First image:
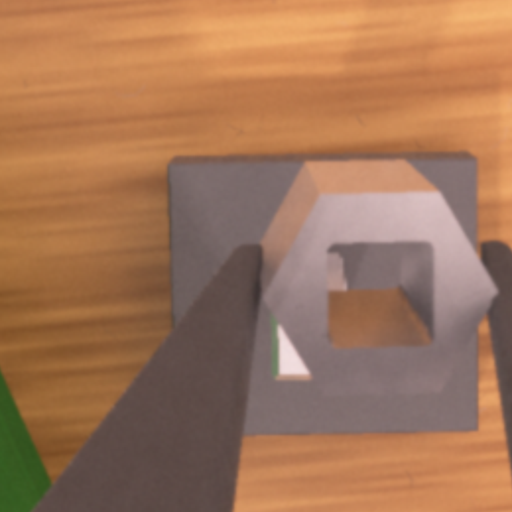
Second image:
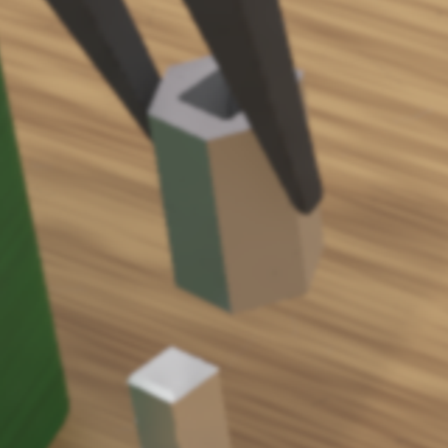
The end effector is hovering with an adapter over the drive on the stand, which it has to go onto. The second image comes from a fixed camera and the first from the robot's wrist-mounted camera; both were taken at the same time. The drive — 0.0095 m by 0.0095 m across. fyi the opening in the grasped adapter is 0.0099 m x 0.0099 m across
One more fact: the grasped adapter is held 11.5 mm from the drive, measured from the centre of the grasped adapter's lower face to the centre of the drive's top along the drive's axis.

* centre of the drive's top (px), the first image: x=311, y=342
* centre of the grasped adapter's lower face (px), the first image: x=355, y=245
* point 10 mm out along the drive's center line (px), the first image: x=312, y=359
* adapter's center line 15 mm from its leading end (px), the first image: x=367, y=268
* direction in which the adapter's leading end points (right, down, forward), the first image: [-0.05, -0.16, 0.99]
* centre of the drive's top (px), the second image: x=171, y=369
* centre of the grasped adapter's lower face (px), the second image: x=250, y=268
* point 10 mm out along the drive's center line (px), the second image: x=161, y=311
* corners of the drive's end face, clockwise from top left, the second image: x=132, y=374, x=171, y=346, x=211, y=364, x=171, y=393
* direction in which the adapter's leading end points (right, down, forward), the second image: [0.11, 0.73, 0.67]
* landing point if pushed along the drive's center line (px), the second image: x=260, y=334
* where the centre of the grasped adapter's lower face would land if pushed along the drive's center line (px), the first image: x=352, y=232
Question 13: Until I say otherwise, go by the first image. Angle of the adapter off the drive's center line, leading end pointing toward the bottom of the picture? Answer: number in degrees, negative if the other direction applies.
-1.0
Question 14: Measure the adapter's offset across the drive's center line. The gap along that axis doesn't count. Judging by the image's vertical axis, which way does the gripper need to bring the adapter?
Down
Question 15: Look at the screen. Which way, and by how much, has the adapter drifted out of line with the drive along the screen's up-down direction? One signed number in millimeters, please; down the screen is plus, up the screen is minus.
-13.2 mm
